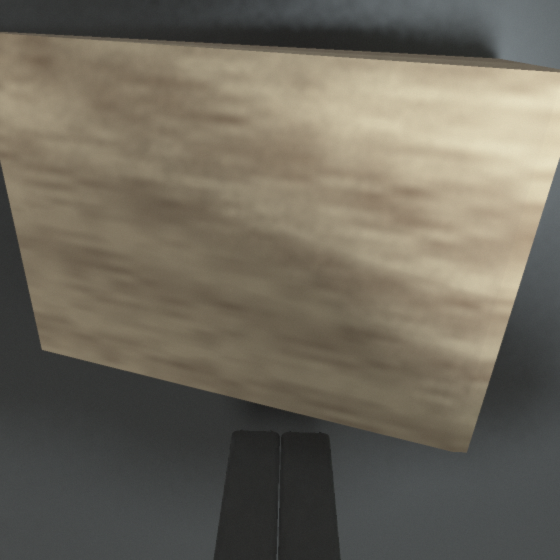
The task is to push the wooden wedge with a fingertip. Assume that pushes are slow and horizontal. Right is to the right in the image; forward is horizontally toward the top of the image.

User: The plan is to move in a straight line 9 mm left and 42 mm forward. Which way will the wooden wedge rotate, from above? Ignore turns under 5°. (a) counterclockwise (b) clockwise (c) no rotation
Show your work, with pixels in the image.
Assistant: The push goes from (280, 450) to (215, 228).
In the image, it goes mostly up.
The center of mass is at (295, 242).
The push's line passes left of the center of mass.
Pushing up, left of the center of mass, turns it clockwise.
Answer: b
